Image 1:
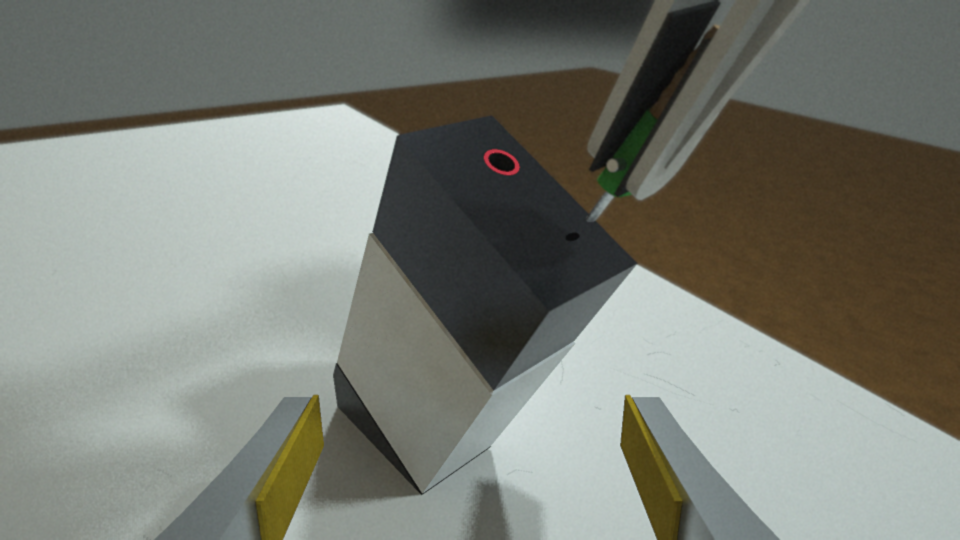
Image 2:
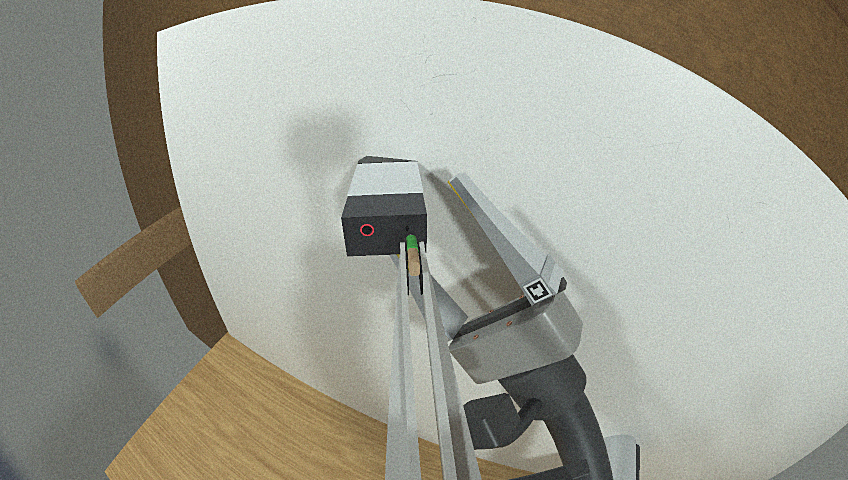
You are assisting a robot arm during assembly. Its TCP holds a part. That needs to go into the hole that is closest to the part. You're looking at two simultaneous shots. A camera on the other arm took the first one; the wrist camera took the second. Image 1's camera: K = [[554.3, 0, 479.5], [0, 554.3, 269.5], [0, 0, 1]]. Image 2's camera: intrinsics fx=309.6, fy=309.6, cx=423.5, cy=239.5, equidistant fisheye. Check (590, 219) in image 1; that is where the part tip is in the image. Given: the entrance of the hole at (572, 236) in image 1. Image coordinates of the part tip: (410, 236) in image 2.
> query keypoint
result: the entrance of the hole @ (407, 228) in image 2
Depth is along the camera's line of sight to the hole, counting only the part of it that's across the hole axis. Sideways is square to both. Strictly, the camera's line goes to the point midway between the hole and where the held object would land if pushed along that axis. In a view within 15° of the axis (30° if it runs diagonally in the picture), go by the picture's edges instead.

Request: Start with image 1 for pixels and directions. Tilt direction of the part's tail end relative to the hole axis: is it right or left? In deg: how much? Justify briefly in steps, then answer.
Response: Leading end at (590, 219)
10 mm back along its center line: (619, 181)
If it were straight, that would be at (614, 182)
The difference has a component of 3.3 px right
At about 5.35 px/mm, that's 3.3 / 5.35 = 0.6 mm
Its tail end leans asin(0.6 / 10) = 3° that way, so its leading end points left
Answer: 3 degrees right

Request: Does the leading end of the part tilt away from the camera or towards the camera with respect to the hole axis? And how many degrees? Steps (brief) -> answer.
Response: Leading end at (590, 219)
10 mm back along its center line: (619, 181)
If it were straight, that would be at (614, 182)
The difference has a component of 4.2 px away from the camera
At about 2.86 px/mm, that's 4.2 / 2.86 = 1.5 mm
Its tail end leans asin(1.5 / 10) = 9° that way, so its leading end points towards the camera
Answer: 9 degrees towards

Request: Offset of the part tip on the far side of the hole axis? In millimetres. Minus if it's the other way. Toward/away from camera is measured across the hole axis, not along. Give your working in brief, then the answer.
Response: Image 1: leading end at (590, 219), hole at (572, 236)
Image 2: leading end at (410, 236), hole at (407, 228)
Let g be the gap along the axis, d the offset away from image 1's camera, and s the offset to the right in image 1
s ≈ 1.1 mm
In image 1 it looks 4.9 mm out along the axis: 0.78 g + 0.62 d = 4.9
In image 2 it looks 5.0 mm out along the axis: 0.51 g - 0.81 d - 0.29 s = 5.0
Solving: g = 7.7 mm, d = -1.7 mm
Answer: -1.7

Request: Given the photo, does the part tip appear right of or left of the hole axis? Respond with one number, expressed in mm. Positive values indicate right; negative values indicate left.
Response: 1.1

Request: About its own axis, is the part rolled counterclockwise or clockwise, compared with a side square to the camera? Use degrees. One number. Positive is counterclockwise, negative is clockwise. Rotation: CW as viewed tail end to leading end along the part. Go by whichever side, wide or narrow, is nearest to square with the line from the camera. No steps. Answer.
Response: -20

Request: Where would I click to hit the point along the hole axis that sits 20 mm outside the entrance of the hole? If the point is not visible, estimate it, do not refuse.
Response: (618, 165)

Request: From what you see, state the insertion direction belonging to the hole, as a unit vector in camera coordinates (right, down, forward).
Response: [-0.31, 0.62, 0.72]

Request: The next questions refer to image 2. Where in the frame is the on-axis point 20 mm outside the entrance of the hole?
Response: (408, 246)

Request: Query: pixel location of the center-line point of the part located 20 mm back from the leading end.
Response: (412, 251)

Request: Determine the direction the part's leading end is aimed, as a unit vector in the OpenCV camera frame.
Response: [-0.09, -0.40, 0.91]

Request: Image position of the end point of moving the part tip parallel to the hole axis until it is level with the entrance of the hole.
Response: (410, 230)

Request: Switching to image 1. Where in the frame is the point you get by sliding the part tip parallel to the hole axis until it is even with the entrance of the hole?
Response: (574, 244)
